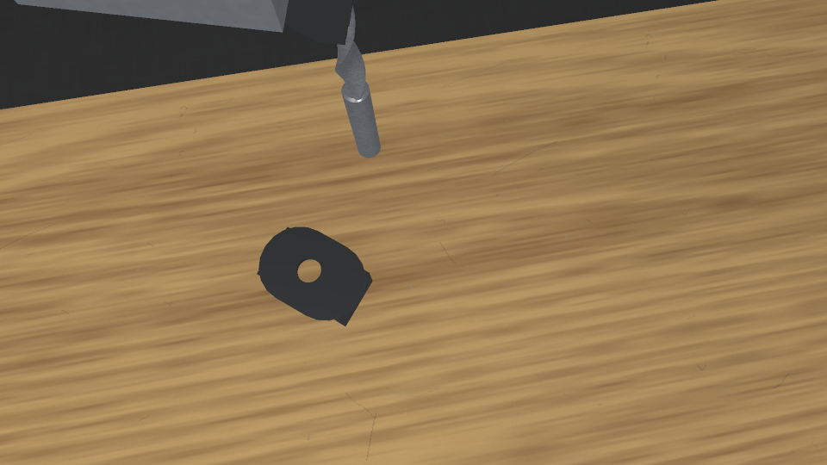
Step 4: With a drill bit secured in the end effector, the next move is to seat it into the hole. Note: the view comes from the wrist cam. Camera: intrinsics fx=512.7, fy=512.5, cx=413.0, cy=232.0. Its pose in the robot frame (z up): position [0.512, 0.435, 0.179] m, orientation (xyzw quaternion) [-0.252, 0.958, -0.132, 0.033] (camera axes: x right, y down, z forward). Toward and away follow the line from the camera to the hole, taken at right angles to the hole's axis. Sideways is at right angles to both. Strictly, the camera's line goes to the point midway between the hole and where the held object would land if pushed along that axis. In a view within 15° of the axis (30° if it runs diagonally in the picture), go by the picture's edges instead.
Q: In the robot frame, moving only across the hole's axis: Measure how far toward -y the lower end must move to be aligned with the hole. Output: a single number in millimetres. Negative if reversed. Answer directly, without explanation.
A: -37.7
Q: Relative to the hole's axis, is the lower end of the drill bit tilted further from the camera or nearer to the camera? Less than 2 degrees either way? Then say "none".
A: nearer
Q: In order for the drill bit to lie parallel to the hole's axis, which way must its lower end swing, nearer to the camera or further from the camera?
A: further
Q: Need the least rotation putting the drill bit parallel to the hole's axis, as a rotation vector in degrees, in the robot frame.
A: [-2, -3, 0]
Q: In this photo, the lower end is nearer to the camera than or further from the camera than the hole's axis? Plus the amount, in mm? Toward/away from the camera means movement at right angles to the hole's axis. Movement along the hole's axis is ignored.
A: 19.9 mm further
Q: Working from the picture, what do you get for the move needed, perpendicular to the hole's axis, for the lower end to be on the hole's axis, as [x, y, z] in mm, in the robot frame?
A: [2.5, 37.7, 0.0]
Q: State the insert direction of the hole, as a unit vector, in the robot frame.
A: [0.00, 0.00, -1.00]
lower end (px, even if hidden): (369, 148)
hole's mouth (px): (308, 270)
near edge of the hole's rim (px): (313, 281)
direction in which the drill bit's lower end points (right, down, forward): [0.03, 0.32, 0.95]
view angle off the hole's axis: 16 degrees
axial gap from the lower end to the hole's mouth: 23.7 mm
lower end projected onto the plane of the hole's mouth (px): (375, 178)
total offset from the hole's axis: 37.8 mm
